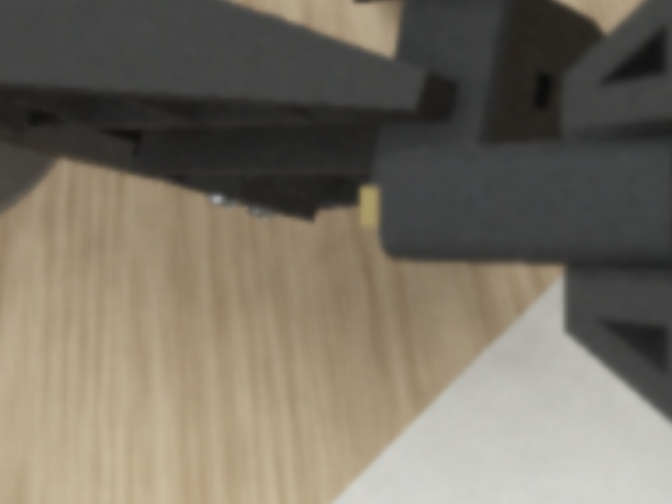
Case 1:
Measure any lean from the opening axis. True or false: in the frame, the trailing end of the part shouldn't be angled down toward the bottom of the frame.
False

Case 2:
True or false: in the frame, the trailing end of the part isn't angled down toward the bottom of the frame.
True

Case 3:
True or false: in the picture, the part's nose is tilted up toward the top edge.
False

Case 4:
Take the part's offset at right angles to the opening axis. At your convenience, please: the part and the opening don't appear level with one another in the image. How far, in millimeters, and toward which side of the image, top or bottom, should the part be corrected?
Toward the top, 12.5 mm

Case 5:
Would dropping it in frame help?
No

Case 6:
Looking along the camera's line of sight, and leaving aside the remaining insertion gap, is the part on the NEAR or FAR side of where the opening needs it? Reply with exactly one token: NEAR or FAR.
NEAR

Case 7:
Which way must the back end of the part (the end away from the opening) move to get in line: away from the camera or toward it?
Away from the camera

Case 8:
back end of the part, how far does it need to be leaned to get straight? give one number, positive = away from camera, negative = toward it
+11.6°
